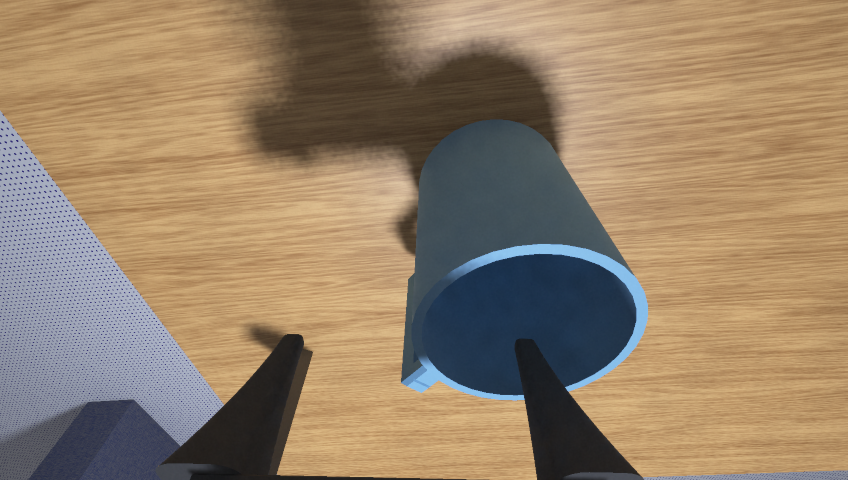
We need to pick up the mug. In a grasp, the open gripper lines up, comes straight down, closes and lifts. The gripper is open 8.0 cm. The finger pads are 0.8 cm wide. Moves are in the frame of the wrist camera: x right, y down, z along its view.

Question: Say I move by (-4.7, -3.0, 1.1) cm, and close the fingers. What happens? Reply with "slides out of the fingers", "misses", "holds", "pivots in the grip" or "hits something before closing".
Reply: hits something before closing
